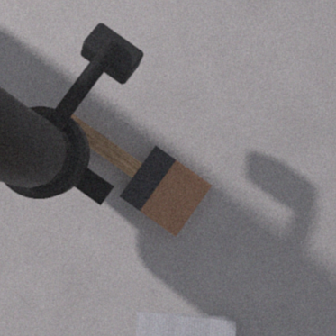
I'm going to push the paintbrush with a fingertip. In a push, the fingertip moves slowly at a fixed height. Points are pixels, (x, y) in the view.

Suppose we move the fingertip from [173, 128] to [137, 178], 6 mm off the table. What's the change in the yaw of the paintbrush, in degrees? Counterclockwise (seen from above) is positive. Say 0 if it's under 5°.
0
